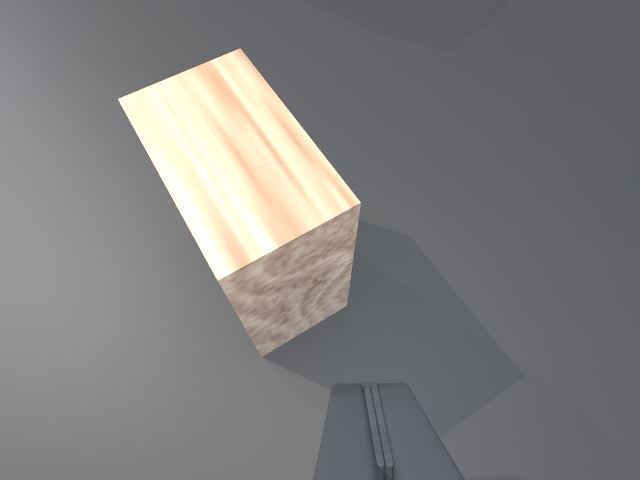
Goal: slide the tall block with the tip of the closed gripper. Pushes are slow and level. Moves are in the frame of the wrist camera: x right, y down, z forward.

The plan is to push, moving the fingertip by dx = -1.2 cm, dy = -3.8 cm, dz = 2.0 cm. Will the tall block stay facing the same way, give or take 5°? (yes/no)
no

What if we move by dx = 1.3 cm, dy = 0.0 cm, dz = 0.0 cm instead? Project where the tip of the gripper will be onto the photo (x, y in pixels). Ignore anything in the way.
(426, 391)

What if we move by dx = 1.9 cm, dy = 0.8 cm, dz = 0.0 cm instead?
(455, 425)

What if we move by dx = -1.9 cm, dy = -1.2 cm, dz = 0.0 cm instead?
(280, 336)
